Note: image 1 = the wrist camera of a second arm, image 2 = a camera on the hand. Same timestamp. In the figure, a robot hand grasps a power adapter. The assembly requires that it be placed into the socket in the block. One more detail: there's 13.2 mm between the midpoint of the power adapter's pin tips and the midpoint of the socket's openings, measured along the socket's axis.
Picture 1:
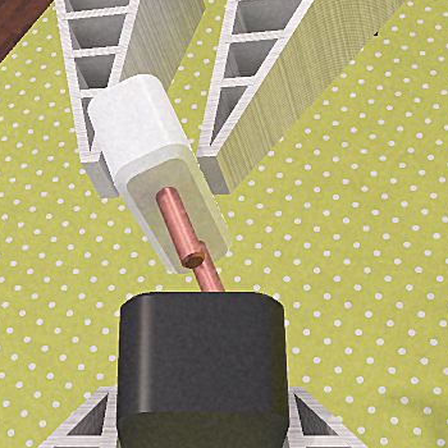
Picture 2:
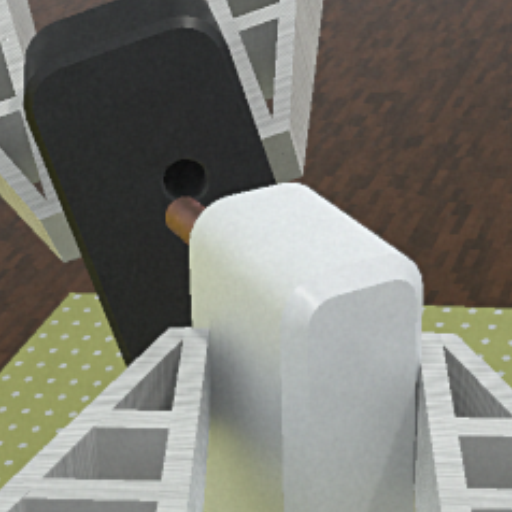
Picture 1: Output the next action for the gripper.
Swing the power adapter's rear end 18.2° right and 9.4° towards the camera, pivoting on its tip. Twist it 15.9° counterclockwise, as seen from its rear end. Move the power adapter 4 mm left and 2 mm away from the camera. Then slide it straight in.
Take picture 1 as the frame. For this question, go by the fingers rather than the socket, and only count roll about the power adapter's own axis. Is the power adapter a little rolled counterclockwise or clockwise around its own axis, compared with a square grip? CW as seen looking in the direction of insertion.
Counterclockwise
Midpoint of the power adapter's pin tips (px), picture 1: (208, 288)
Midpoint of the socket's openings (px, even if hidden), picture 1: (186, 358)
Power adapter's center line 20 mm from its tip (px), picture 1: (175, 209)
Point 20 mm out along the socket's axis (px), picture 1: (186, 260)
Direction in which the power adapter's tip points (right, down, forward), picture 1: [0.31, 0.77, -0.56]
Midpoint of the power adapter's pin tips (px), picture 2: (184, 287)
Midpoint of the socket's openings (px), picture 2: (210, 247)
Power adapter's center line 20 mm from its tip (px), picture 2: (265, 363)
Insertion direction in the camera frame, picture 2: [-0.15, -0.30, 0.94]
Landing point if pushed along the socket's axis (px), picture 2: (174, 245)
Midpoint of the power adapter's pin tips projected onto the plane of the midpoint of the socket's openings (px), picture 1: (209, 354)
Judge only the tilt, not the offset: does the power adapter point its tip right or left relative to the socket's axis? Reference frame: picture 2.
Left
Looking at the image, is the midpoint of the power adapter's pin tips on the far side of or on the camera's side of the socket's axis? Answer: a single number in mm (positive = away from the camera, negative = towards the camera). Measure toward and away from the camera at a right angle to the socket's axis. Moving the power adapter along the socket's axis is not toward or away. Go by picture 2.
-2
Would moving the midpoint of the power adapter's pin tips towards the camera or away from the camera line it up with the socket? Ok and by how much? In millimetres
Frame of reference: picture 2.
2 mm away
